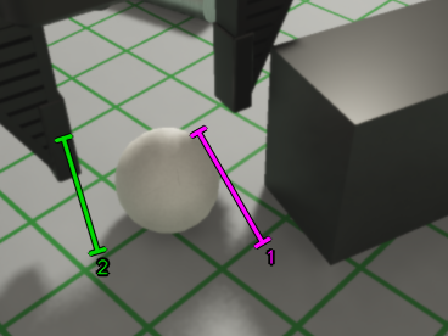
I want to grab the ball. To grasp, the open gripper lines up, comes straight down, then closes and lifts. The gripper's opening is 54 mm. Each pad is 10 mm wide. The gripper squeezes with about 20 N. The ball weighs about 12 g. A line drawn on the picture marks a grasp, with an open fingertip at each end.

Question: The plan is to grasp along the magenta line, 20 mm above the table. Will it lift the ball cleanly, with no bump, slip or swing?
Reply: No
